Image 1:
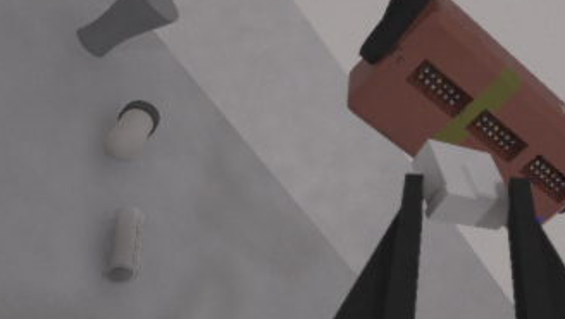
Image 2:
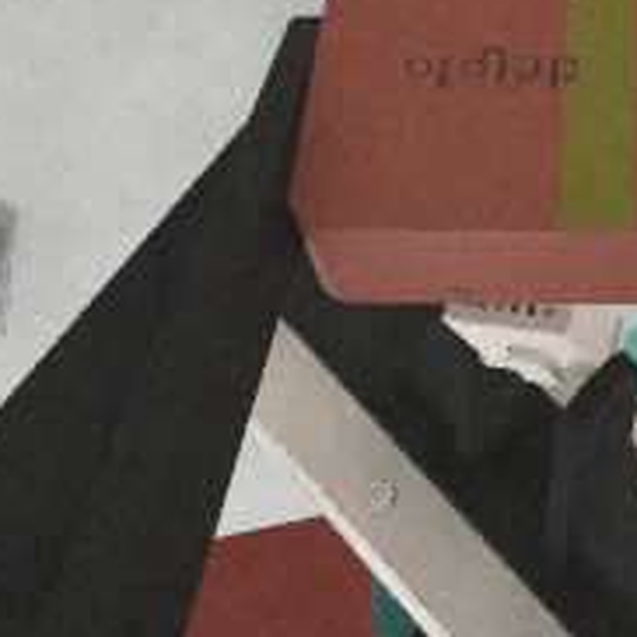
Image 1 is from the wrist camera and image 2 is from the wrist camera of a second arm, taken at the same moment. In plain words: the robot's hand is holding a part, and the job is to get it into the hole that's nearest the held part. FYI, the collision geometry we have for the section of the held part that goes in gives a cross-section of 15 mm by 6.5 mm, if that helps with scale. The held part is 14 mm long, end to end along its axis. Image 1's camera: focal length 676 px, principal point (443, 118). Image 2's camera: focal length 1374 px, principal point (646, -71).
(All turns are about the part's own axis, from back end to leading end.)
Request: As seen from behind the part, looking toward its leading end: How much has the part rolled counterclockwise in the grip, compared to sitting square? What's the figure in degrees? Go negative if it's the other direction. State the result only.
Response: -32
